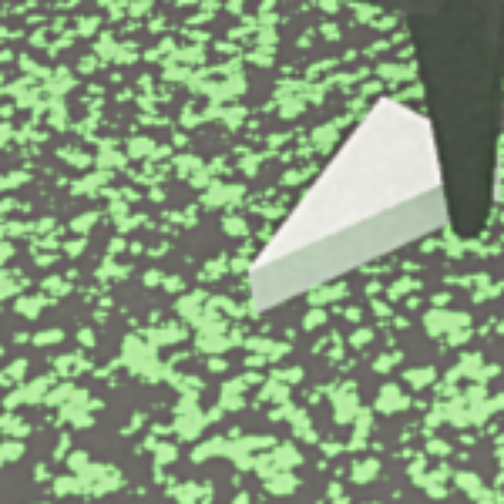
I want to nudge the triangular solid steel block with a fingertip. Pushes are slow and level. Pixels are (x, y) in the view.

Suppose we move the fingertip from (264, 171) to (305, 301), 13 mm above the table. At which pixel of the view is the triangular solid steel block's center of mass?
(382, 192)

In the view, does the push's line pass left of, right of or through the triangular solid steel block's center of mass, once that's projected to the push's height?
Left of it

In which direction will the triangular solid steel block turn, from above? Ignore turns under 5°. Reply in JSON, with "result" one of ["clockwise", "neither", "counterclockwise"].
{"result": "counterclockwise"}
